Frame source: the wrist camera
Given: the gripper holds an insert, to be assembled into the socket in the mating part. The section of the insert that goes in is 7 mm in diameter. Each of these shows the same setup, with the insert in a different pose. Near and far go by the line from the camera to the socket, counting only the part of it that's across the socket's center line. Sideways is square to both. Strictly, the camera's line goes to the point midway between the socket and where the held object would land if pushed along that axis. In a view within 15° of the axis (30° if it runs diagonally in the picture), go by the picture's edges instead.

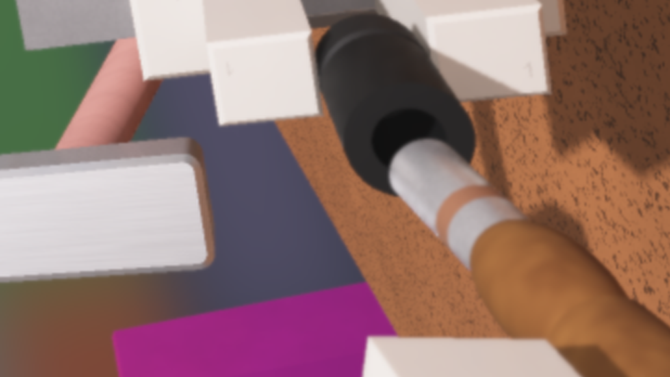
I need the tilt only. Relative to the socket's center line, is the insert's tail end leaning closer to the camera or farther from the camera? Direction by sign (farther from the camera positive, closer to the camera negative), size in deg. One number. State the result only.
8
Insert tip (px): [423, 169]

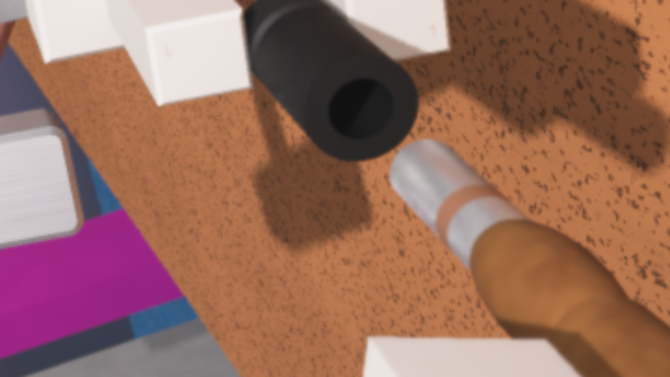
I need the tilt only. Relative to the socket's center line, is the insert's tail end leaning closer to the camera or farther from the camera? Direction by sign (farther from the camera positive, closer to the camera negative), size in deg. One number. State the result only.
0
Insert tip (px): [423, 169]

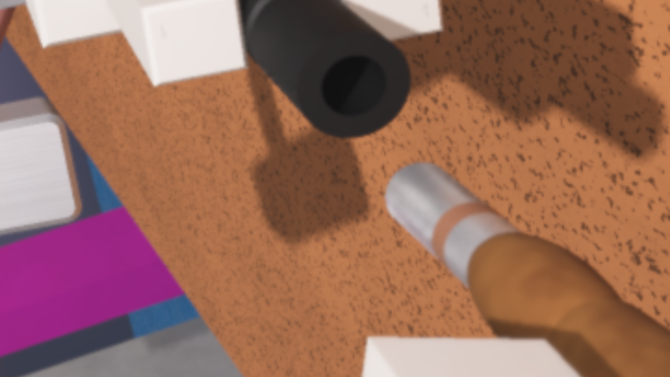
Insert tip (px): [418, 193]

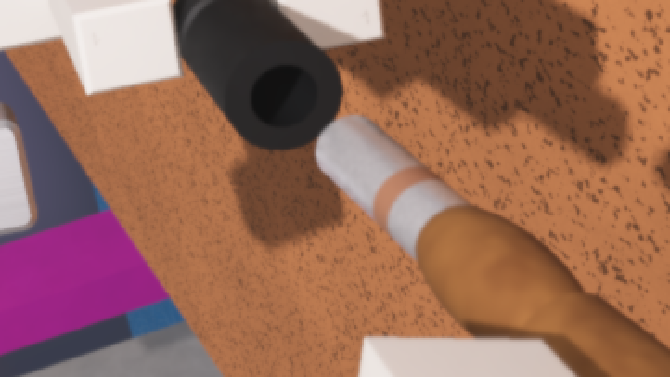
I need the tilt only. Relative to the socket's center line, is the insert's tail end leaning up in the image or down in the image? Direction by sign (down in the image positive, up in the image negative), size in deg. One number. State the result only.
5
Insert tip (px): [346, 145]

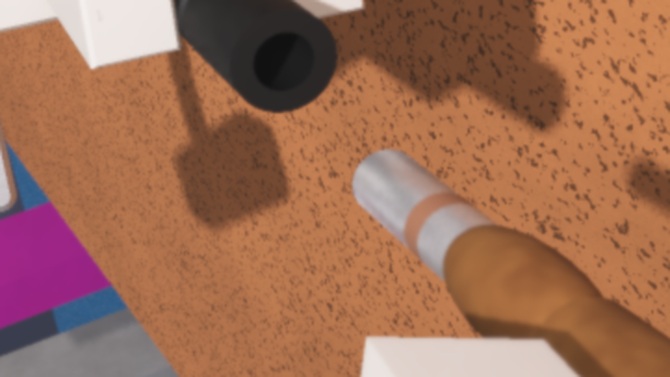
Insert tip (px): [384, 180]

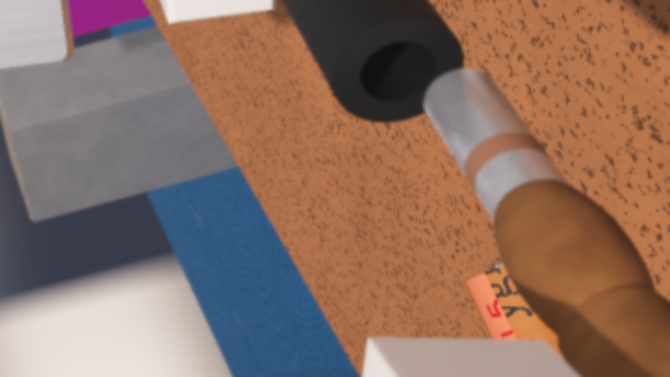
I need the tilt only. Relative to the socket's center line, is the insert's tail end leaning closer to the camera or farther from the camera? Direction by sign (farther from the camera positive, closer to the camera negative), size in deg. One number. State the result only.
-2
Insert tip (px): [459, 96]

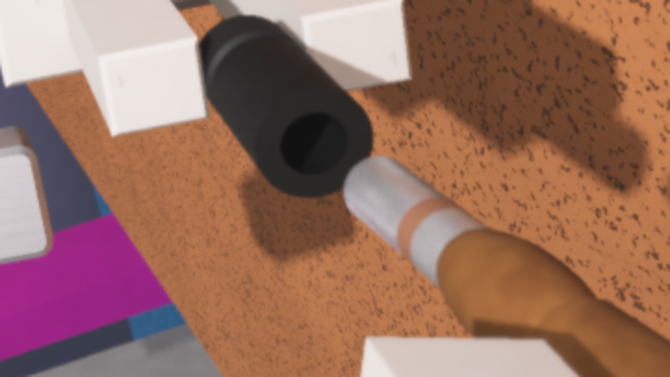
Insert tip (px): [375, 187]
